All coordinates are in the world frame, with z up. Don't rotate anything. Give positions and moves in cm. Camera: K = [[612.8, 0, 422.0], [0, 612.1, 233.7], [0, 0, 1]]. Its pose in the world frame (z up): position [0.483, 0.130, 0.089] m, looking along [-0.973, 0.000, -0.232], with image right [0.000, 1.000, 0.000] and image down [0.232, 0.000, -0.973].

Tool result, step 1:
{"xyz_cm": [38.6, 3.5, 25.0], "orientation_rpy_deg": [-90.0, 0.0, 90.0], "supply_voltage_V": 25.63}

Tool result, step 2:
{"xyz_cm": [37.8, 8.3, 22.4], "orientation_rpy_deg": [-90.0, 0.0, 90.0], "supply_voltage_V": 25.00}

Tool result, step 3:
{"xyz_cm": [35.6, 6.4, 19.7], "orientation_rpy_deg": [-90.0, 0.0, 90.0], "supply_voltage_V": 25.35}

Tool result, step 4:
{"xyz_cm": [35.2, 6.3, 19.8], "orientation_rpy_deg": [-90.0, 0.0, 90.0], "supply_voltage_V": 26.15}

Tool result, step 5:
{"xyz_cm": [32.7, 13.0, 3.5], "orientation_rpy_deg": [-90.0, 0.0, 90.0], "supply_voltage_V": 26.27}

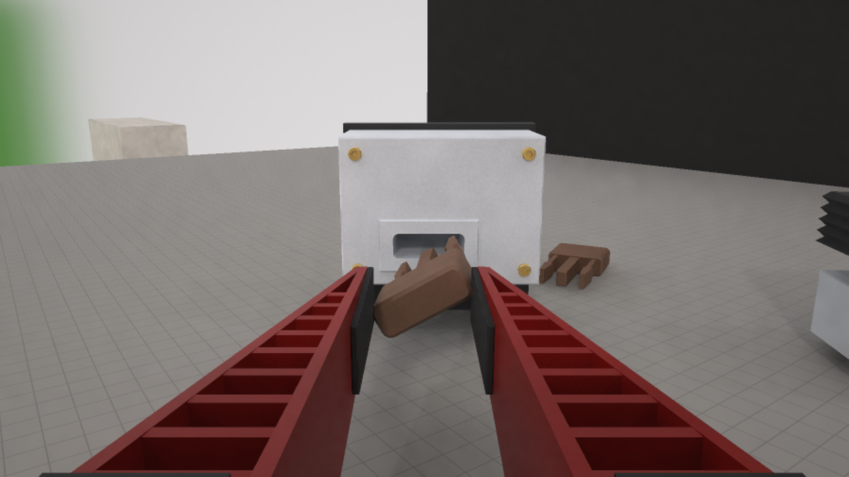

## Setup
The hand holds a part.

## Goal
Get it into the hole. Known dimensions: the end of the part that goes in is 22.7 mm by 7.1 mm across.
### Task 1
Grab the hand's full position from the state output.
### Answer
[32.7, 13.0, 3.5]
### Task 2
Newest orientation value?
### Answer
[-90.0, 0.0, 90.0]
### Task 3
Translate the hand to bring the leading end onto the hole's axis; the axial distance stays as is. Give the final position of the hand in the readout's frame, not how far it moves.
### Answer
[32.7, 12.9, 3.8]
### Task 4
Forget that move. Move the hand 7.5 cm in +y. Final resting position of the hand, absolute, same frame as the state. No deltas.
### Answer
[32.7, 20.5, 3.5]
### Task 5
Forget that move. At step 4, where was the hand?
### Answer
[35.2, 6.3, 19.8]
